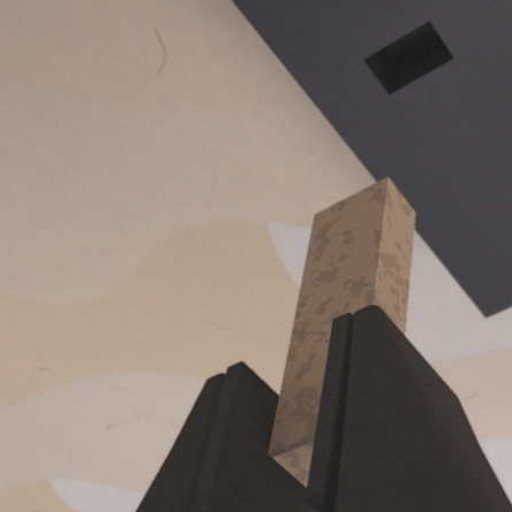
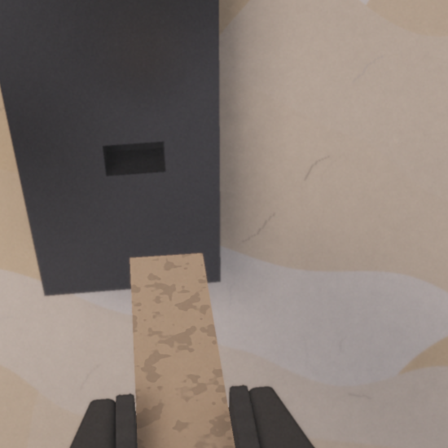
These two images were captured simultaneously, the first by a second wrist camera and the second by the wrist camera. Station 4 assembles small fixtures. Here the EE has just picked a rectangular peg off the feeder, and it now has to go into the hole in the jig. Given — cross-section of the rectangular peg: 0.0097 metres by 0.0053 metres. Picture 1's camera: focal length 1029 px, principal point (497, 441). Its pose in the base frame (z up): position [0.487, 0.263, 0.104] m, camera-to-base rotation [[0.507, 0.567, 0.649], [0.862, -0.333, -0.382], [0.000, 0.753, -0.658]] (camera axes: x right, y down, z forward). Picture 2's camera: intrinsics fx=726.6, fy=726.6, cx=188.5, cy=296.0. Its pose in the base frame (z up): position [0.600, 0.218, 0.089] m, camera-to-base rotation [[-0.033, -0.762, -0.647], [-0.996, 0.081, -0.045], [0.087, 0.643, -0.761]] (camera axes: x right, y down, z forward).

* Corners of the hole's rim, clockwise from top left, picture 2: (102, 145), (163, 141), (165, 171), (106, 176)
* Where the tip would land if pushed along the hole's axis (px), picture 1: (385, 69)
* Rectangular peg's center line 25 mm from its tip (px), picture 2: (181, 409)
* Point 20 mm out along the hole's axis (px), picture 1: (398, 147)
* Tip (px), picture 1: (365, 211)
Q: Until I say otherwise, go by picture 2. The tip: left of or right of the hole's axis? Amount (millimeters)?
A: Right, 3.5 mm
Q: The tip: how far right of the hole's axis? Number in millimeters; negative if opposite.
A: 3.5
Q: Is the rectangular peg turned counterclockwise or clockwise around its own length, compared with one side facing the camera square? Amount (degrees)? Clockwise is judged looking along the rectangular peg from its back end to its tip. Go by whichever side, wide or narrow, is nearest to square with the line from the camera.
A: Clockwise, 2 deg
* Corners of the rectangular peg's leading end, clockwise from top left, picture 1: (314, 212), (388, 175), (415, 211), (343, 246)
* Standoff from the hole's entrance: 30.2 mm
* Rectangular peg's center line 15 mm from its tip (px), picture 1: (352, 303)
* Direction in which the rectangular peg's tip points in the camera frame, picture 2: [-0.09, -0.64, 0.76]
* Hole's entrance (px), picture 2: (134, 159)
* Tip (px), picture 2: (166, 269)
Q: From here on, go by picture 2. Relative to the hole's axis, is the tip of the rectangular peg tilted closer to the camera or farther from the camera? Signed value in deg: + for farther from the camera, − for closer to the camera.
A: 0
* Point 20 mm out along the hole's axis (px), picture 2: (138, 227)
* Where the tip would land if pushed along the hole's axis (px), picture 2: (155, 159)
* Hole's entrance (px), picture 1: (408, 59)
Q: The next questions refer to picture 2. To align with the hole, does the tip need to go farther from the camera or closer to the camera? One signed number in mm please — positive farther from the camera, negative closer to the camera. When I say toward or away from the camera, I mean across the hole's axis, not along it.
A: -0.3
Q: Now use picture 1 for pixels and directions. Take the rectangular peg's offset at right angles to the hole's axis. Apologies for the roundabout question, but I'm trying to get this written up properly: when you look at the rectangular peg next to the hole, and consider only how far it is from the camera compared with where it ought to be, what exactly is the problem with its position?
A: It's too far from the camera
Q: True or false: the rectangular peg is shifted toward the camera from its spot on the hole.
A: False
